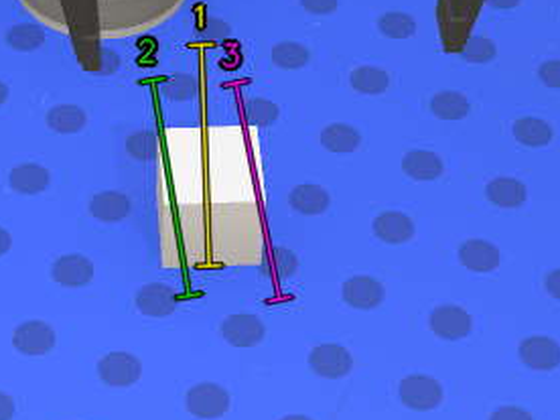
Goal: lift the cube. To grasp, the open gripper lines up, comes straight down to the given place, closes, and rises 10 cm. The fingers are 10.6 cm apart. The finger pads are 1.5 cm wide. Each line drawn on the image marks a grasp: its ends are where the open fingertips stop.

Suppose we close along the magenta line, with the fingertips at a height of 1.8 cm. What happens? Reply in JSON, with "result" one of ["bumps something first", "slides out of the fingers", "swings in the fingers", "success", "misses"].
{"result": "success"}
